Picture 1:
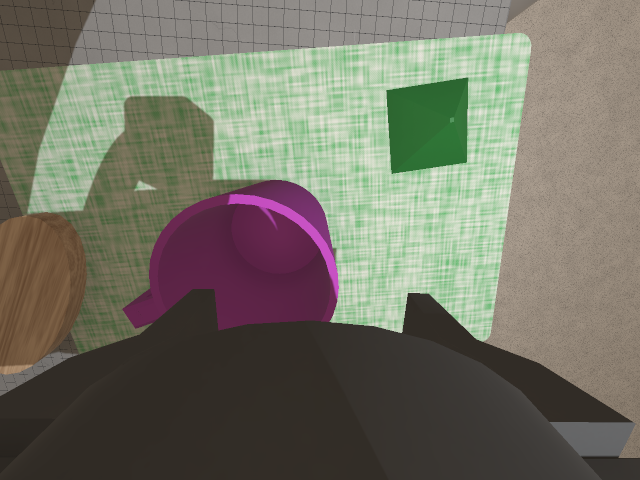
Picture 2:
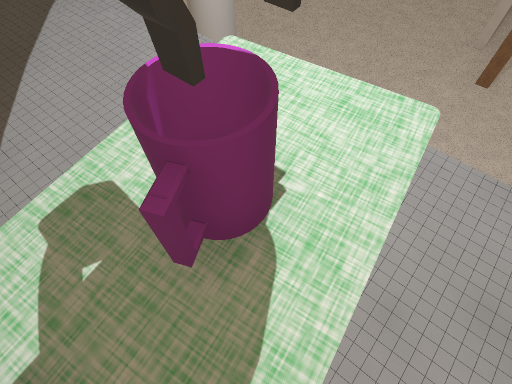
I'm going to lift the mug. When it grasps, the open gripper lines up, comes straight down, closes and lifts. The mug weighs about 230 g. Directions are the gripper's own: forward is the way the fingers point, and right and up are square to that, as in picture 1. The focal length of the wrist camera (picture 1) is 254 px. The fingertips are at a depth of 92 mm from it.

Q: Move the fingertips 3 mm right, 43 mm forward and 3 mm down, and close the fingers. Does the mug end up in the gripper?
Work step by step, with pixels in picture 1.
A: Open fingertips: (254, 271) and (382, 274)
Their height above the table: 71 mm
Way in: clear.
The fingers overlap it by 28 mm from their tips.
Width at the pads: 6 mm
Once gripped, the pads press on it about 10° from head-on.
Weight: about 230 g
Center of mass: (259, 250), 42 mm horizontally from the middle of where it's gripped
The pads can hold that.
Answer: Yes
